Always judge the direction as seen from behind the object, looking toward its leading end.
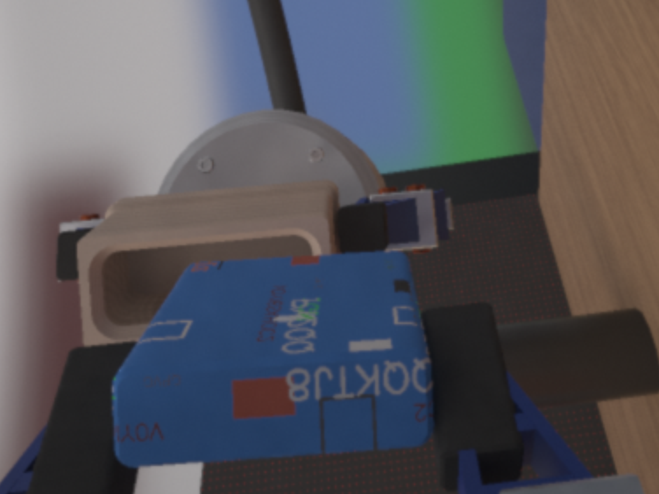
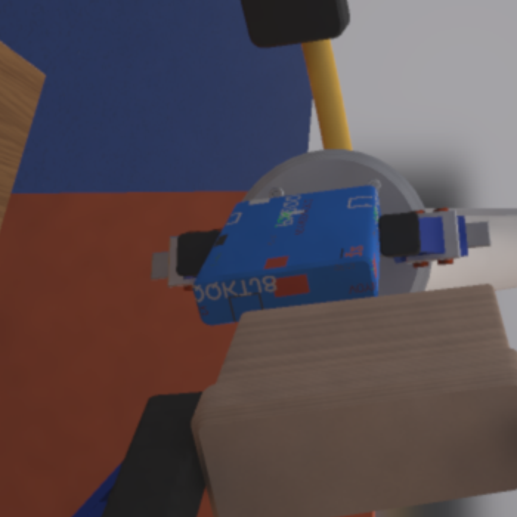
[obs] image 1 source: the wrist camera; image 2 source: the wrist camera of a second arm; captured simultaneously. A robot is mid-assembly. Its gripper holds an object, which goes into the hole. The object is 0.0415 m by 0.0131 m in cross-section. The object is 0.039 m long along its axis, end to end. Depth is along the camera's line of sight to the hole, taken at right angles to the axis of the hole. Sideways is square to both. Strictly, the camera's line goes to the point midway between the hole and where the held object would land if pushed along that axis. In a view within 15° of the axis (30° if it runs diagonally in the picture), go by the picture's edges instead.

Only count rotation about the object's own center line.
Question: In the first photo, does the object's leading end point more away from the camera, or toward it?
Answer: away

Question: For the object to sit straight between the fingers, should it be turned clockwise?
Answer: no

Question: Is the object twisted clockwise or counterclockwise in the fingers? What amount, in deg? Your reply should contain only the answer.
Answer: 2.7 degrees clockwise
